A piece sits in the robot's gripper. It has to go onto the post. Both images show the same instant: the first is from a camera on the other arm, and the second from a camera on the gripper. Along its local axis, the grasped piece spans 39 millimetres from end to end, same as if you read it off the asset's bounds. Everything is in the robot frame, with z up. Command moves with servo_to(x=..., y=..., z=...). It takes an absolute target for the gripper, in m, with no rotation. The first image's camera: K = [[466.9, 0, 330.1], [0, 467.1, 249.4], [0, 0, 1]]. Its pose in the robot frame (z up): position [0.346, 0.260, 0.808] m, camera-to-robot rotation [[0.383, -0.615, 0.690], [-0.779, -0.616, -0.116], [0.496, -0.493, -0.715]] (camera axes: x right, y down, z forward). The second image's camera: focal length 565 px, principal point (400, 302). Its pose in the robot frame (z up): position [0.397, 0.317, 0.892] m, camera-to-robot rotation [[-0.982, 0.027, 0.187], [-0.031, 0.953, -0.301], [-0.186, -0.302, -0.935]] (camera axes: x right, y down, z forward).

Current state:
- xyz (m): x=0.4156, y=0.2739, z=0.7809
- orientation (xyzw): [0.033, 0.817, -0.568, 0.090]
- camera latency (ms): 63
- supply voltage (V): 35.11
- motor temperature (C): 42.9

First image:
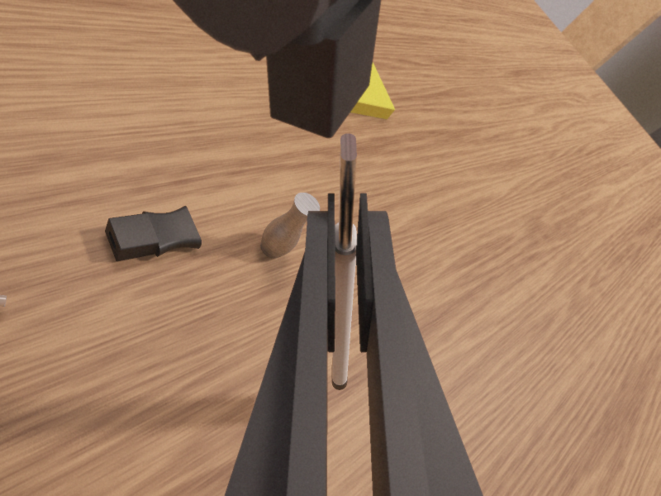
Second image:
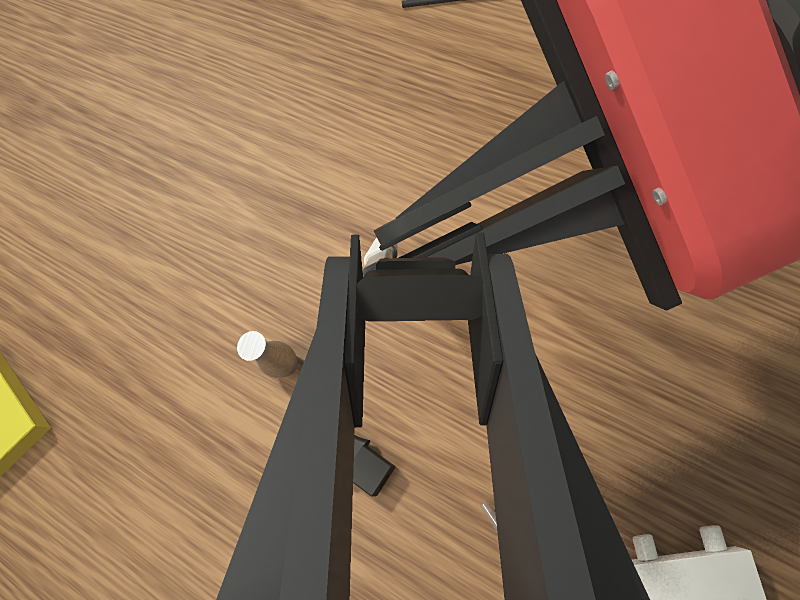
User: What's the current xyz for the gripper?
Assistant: x=0.4156, y=0.2739, z=0.7809
